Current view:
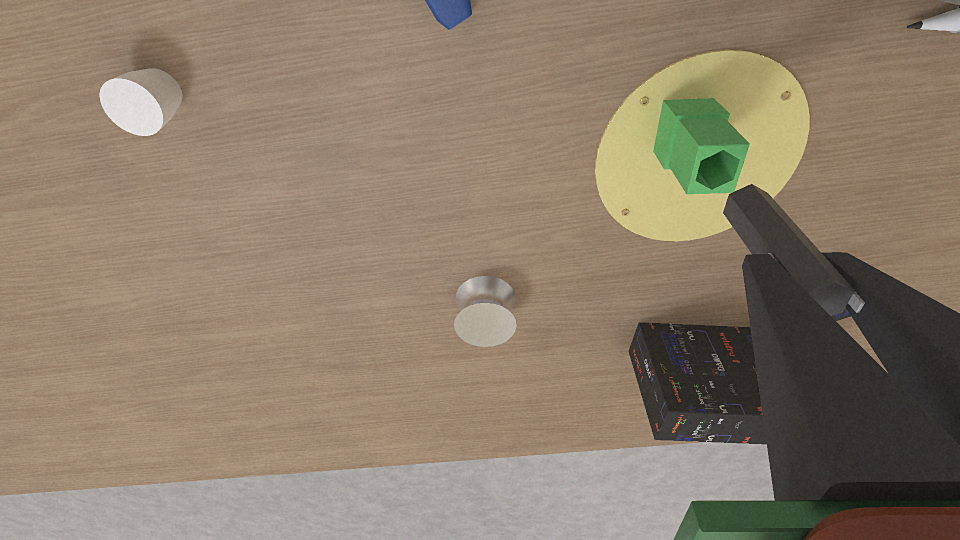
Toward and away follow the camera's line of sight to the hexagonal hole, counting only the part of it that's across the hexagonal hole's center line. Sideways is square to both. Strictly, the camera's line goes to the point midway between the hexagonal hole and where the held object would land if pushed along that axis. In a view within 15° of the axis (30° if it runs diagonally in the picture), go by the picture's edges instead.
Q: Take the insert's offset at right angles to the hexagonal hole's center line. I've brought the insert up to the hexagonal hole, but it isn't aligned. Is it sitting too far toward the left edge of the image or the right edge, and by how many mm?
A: The right edge, 0.6 mm
